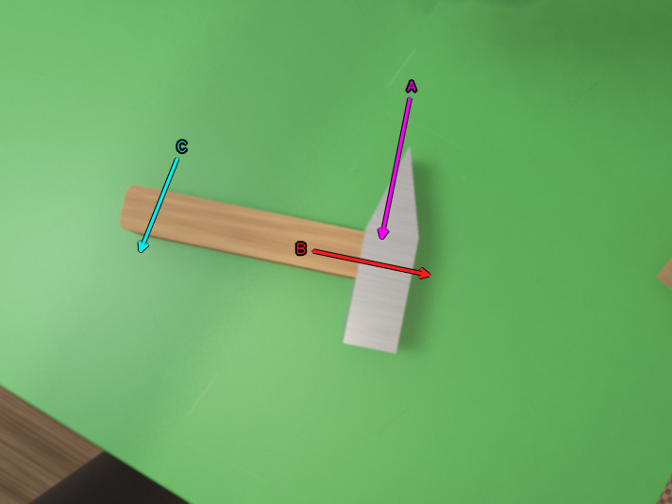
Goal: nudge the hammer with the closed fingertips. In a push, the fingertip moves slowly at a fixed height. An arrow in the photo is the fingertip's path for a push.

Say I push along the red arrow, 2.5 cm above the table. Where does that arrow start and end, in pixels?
From (313, 251) to (428, 274)

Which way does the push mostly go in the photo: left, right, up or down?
right

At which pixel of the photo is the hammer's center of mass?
(372, 265)

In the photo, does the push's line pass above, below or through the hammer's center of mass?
Through it

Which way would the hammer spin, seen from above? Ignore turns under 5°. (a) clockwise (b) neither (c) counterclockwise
b
